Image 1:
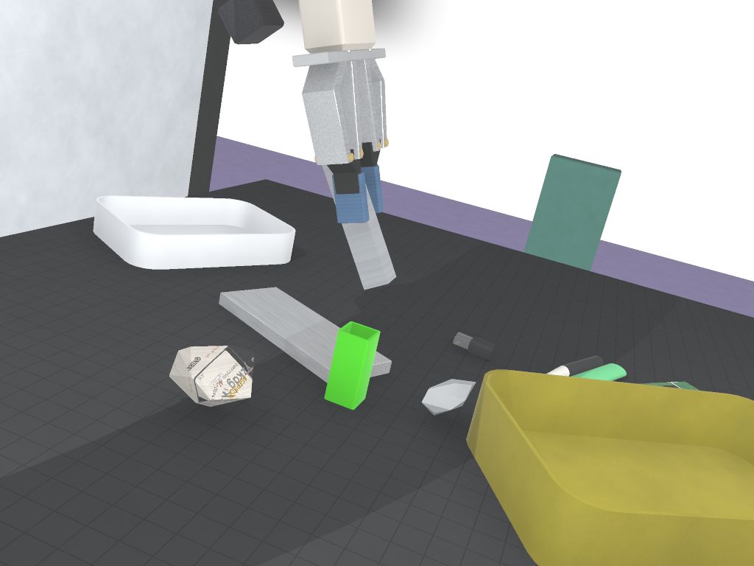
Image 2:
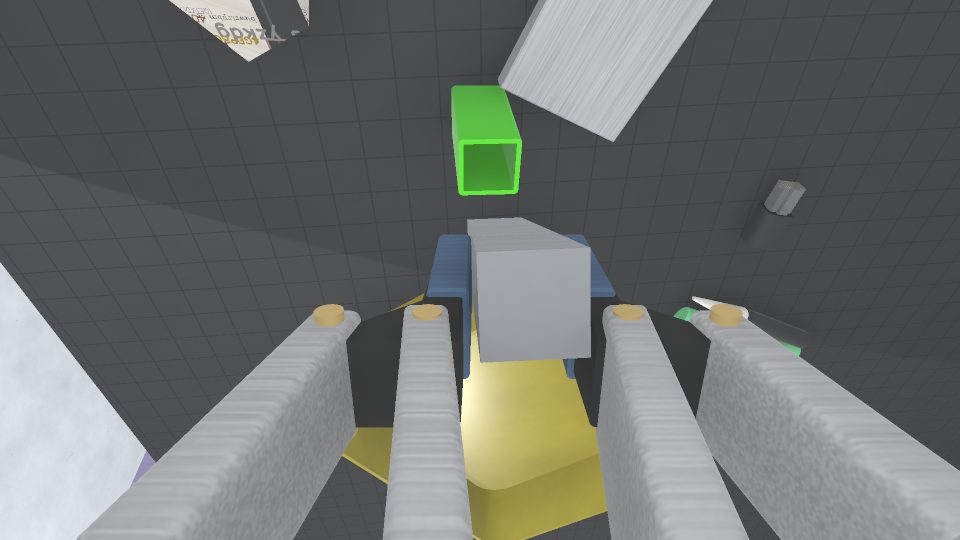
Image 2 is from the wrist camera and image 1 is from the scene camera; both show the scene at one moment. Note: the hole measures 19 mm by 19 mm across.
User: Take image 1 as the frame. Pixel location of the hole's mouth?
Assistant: (359, 330)
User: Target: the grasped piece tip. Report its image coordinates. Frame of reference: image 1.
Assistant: (380, 283)
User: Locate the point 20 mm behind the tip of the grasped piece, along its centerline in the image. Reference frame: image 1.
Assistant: (370, 254)
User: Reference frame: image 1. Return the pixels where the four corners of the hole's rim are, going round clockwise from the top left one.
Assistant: (341, 330), (352, 322), (377, 331), (367, 339)
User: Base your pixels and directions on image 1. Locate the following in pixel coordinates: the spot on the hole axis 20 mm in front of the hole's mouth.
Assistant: (365, 303)
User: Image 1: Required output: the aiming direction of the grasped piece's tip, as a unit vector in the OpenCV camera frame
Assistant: [0.32, 0.94, 0.15]
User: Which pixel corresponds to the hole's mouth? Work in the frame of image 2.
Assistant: (489, 167)
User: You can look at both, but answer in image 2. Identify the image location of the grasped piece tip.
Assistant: (495, 245)
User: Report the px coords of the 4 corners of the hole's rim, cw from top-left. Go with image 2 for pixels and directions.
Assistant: (463, 144), (517, 143), (513, 189), (463, 191)
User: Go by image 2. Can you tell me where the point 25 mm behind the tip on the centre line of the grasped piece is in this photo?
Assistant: (501, 255)
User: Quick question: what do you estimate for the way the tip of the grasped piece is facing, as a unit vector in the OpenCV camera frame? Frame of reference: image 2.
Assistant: [-0.04, -0.15, 0.99]
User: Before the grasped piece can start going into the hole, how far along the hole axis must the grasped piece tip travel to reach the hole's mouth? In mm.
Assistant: 37.0 mm
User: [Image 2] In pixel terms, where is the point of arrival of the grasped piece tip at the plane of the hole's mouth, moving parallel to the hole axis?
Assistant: (484, 185)
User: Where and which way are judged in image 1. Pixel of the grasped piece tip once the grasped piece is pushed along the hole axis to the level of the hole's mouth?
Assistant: (368, 335)
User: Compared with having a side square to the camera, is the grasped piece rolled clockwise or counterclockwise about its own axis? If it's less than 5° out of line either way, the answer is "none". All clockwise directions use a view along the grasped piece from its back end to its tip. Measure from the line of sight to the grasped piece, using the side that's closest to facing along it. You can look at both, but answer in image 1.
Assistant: Clockwise
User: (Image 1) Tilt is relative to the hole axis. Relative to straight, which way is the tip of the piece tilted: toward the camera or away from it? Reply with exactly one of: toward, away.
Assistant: toward
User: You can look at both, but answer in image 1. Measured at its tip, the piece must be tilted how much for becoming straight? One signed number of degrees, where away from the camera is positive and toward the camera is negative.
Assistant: +7°
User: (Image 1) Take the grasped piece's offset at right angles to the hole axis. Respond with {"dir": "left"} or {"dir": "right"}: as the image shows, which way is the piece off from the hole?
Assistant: {"dir": "right"}
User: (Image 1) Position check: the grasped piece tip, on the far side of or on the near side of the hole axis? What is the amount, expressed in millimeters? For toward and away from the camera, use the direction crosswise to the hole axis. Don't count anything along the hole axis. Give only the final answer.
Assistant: 3.8 mm to the near side
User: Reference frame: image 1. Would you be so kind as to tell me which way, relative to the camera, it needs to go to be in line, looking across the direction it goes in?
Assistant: Away from the camera
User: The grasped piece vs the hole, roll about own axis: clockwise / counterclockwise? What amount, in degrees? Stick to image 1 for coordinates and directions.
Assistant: 1° counterclockwise
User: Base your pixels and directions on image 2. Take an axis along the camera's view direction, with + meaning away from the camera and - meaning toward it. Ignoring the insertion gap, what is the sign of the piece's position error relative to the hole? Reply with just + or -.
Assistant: +
